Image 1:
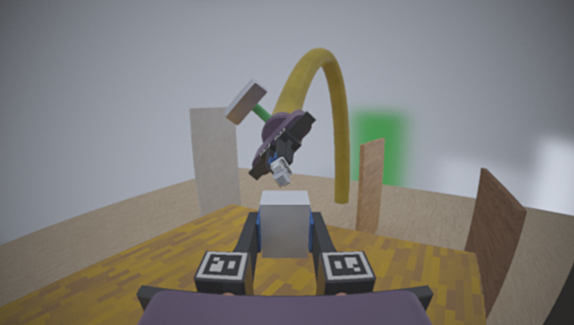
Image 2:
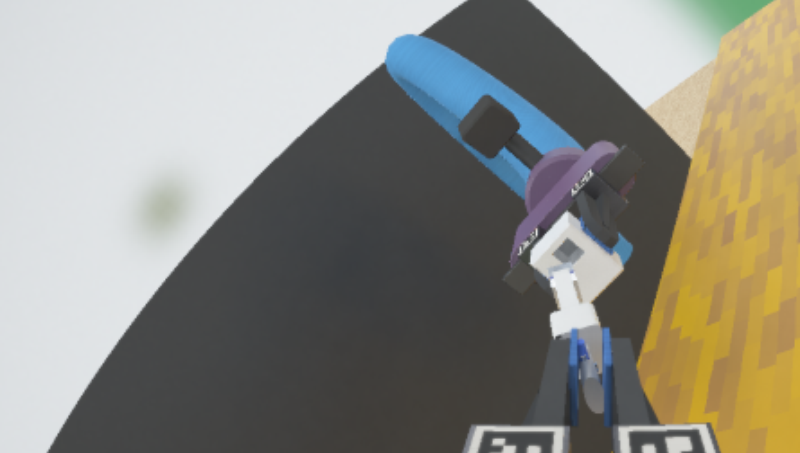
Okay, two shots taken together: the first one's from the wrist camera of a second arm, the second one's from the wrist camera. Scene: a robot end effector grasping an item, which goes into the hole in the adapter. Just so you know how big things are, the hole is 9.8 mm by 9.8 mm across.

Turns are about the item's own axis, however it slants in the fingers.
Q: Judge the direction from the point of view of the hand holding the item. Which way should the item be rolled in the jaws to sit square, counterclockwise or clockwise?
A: clockwise

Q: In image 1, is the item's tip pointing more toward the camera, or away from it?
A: toward

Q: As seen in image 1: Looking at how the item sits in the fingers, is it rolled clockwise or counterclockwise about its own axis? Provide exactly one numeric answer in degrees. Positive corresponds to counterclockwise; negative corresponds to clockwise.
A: -13.3

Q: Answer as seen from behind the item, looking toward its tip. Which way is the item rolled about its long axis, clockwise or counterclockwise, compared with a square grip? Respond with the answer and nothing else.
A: counterclockwise

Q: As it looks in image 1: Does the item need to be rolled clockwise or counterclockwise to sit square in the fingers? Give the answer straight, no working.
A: counterclockwise
